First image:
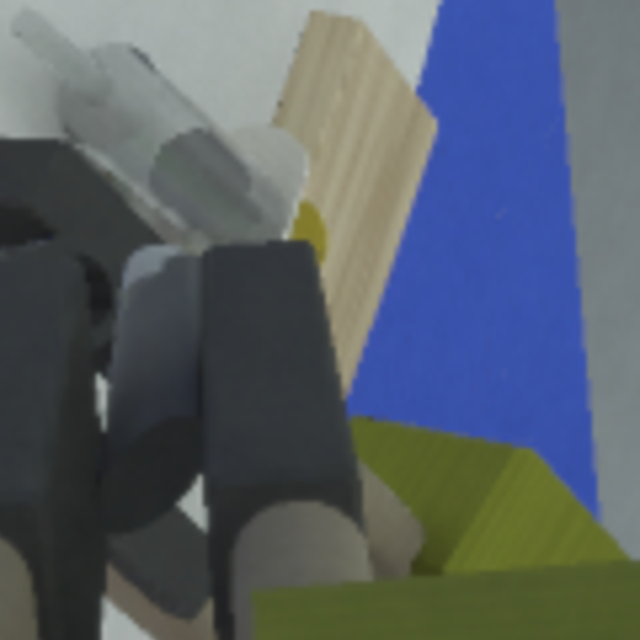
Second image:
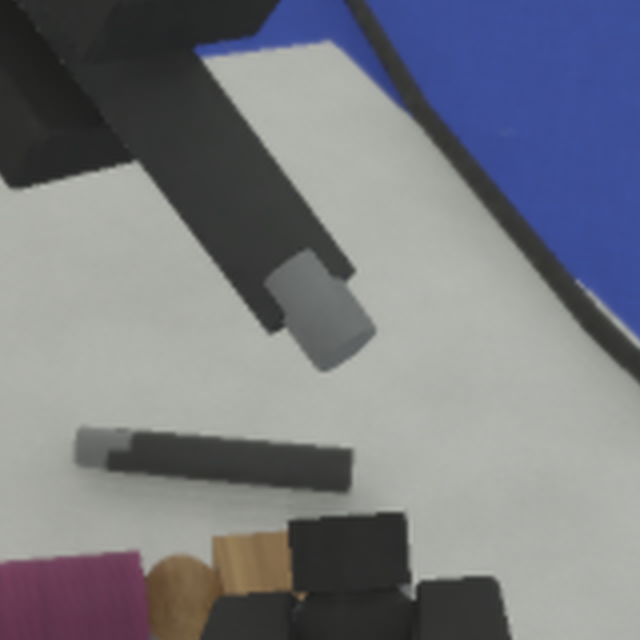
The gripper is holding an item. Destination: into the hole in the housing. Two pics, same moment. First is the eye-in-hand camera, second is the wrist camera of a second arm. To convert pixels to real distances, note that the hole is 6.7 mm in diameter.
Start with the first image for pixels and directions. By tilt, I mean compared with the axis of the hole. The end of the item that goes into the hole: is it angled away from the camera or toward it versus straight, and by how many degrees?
Away from the camera, 29°

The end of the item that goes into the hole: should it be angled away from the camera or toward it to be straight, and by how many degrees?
Toward the camera, 29°

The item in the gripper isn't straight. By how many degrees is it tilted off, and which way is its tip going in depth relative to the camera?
29°, tip away from the camera

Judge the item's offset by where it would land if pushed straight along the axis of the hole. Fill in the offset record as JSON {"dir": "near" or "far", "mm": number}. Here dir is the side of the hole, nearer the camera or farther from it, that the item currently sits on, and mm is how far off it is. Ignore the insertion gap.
{"dir": "far", "mm": 1.6}

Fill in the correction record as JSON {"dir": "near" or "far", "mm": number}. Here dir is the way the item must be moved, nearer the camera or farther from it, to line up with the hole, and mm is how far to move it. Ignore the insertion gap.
{"dir": "near", "mm": 1.6}

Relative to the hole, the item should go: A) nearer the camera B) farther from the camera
A

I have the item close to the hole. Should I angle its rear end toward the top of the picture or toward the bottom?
Top

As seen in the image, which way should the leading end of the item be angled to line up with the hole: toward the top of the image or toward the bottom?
bottom
